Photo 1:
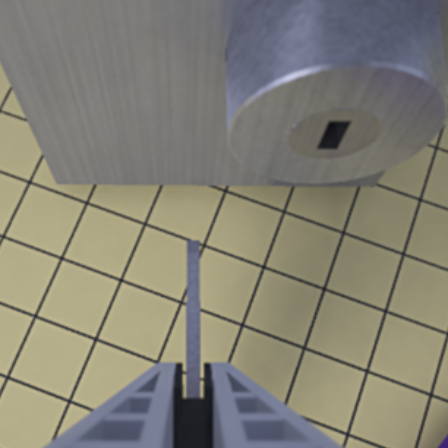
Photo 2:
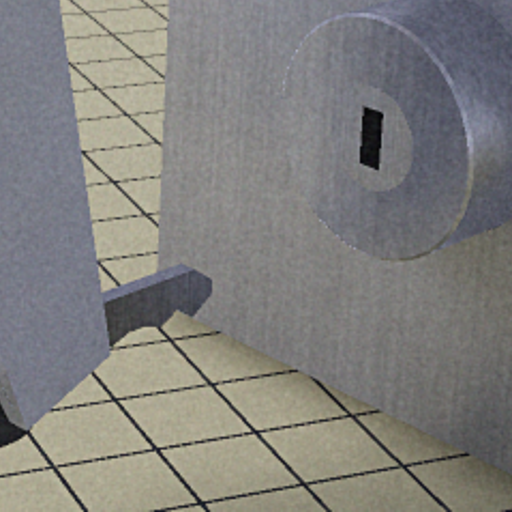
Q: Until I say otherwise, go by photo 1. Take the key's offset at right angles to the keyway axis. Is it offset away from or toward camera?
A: Away
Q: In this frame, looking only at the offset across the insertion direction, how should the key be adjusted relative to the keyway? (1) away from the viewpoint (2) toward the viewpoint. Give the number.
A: 2
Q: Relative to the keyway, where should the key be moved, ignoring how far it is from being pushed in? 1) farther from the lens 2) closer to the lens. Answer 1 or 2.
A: 2
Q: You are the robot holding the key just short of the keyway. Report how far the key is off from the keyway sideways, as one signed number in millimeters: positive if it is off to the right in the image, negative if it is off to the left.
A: -21.2 mm
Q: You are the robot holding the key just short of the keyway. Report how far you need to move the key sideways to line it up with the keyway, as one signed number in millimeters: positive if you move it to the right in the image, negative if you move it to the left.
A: +21.2 mm
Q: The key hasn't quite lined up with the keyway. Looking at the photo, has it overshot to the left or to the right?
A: It has overshot to the left.
